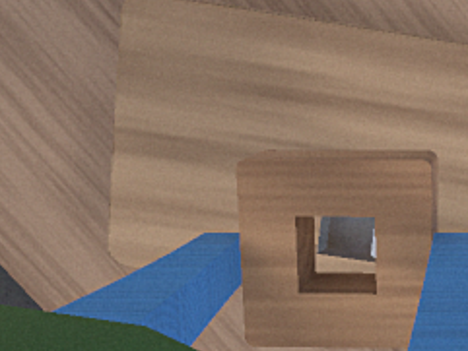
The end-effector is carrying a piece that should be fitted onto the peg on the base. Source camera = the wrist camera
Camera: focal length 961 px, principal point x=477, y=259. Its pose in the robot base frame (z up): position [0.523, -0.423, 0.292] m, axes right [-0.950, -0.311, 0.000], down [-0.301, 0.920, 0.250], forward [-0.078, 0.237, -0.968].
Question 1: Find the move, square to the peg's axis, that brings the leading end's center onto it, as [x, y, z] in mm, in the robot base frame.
[0.7, 0.5, 0.0]

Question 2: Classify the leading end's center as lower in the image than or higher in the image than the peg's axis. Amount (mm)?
Higher, 0.3 mm

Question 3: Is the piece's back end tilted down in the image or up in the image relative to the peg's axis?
Up

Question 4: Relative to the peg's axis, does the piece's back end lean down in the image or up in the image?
Up

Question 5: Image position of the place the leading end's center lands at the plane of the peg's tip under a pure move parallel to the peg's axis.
x=356, y=228

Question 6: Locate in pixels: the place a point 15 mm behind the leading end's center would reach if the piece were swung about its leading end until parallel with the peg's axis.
x=339, y=258

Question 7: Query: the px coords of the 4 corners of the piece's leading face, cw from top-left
x=259, y=149, x=437, y=150, x=439, y=322, x=267, y=321

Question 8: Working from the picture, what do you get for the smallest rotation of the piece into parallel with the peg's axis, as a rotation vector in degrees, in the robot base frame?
[-2, -2, 0]

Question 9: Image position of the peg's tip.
x=351, y=229

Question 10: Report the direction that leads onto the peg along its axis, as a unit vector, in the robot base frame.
[0.00, 0.00, -1.00]

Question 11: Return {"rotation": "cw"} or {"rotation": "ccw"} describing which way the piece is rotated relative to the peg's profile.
{"rotation": "ccw"}

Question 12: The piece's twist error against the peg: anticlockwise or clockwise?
The twist error is anticlockwise.

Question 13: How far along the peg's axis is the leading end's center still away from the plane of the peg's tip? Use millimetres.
Can't tell exactly from nearly end-on: about 0 to 17 mm. A side view would help.

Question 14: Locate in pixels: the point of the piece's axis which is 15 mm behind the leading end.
x=336, y=254

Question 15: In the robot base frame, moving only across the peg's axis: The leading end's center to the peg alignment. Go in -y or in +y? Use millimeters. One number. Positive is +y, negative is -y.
+0.5

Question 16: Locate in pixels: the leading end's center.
x=350, y=237

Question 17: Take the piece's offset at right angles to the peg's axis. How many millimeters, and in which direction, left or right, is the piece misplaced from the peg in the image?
0.9 mm, right

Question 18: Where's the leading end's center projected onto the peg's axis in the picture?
x=346, y=239

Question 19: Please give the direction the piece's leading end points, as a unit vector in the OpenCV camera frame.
[0.03, -0.21, 0.98]
